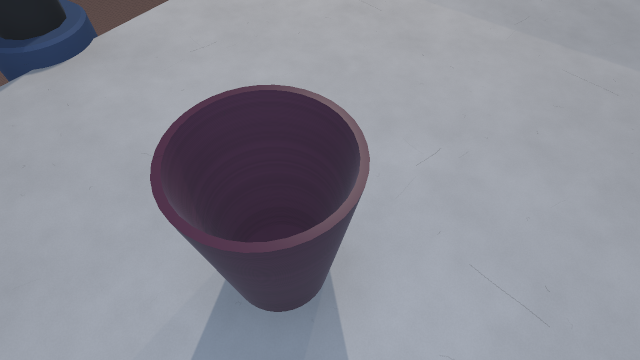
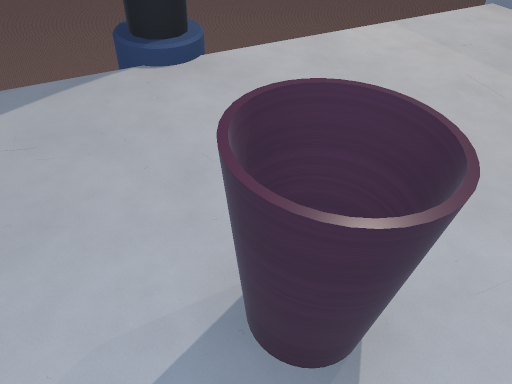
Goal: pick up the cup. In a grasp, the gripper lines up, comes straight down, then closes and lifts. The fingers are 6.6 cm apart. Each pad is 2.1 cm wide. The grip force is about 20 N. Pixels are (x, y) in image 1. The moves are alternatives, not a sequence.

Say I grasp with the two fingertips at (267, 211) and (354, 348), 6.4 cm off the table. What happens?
It's held firmly, and lifts cleanly.

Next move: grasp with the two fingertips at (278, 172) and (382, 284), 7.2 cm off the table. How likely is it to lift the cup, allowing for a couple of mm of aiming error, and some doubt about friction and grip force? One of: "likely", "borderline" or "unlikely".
likely
